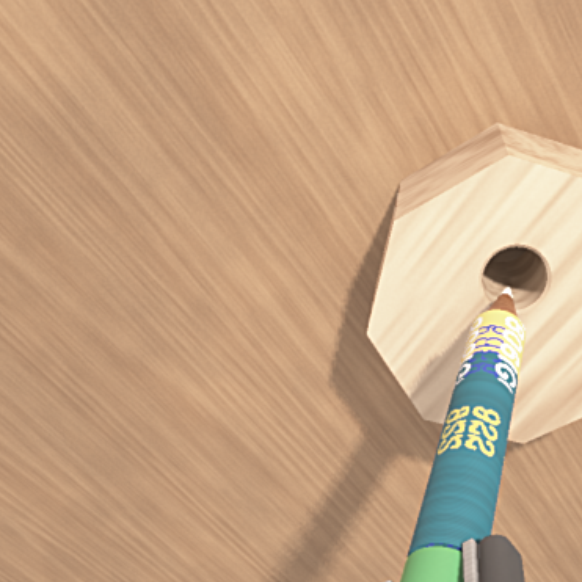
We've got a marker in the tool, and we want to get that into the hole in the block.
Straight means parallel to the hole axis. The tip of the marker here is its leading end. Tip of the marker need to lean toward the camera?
No
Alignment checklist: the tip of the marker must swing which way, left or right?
left
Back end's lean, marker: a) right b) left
b
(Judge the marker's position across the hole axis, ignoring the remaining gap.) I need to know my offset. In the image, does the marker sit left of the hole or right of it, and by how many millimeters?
Left of it, 3 mm
